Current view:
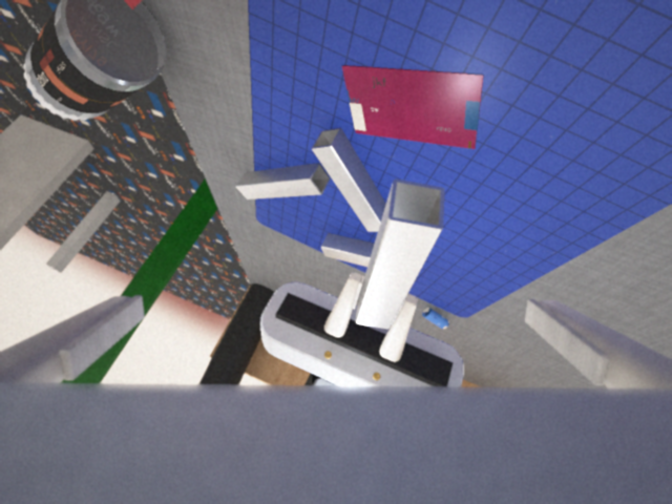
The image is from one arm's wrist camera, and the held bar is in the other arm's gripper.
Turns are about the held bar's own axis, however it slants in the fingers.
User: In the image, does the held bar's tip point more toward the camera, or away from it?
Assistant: toward
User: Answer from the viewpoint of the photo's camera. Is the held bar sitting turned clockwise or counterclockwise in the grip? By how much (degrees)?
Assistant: counterclockwise, 13°
